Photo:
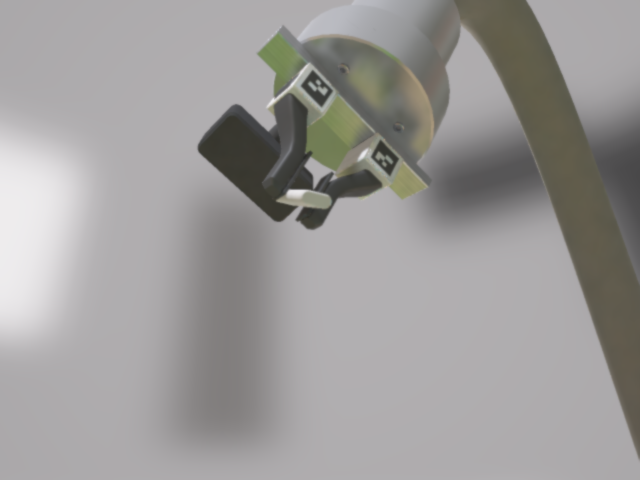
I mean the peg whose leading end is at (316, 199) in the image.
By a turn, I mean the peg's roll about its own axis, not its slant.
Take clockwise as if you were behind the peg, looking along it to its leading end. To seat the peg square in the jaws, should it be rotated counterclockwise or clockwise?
counterclockwise
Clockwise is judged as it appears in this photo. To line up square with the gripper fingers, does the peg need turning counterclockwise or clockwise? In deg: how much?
clockwise, 29°
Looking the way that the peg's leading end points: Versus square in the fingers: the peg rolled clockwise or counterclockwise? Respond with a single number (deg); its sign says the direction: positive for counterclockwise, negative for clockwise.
-29
